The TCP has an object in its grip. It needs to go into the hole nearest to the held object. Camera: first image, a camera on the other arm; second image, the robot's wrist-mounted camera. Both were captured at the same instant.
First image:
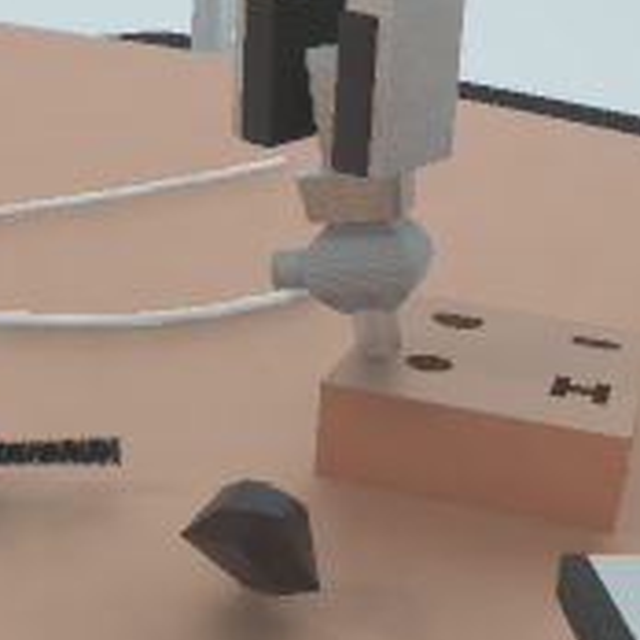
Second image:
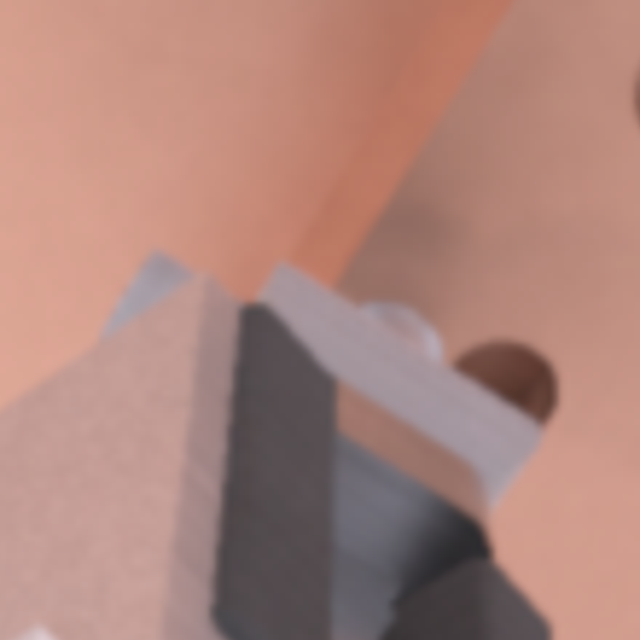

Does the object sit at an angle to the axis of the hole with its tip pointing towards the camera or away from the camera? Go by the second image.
Away
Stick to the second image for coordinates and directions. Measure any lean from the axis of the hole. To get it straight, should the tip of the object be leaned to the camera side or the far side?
Lean it 8° to the camera side.
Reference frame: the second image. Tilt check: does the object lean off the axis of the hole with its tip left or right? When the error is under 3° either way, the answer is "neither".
Right
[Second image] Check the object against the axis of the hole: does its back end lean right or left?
Left
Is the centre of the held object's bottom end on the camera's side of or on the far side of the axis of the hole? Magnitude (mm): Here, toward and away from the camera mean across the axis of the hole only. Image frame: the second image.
Camera's side, 5.4 mm
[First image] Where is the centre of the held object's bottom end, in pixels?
(379, 350)
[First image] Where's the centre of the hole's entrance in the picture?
(429, 363)
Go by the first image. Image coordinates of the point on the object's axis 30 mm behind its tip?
(360, 203)
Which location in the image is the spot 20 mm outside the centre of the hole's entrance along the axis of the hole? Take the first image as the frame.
(439, 267)
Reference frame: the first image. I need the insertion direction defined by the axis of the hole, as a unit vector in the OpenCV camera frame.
[-0.05, 0.93, 0.37]
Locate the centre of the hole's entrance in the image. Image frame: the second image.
(499, 394)
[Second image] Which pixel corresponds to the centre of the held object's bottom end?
(385, 357)
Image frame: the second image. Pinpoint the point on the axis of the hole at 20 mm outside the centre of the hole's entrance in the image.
(521, 519)
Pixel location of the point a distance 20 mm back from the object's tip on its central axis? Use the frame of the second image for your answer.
(346, 451)
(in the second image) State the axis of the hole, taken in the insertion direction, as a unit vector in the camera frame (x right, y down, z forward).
[-0.02, -0.56, 0.83]
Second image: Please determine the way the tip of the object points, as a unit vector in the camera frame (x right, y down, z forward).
[0.16, -0.46, 0.88]
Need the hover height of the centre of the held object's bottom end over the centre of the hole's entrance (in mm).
1.3 mm
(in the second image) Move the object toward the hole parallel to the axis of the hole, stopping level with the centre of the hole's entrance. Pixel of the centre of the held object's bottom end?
(384, 350)
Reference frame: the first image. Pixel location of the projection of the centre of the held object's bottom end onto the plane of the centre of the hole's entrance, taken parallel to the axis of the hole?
(378, 356)
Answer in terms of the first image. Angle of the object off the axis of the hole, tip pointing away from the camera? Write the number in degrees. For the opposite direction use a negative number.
-3
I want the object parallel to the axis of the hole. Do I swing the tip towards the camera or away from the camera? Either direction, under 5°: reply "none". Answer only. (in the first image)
none
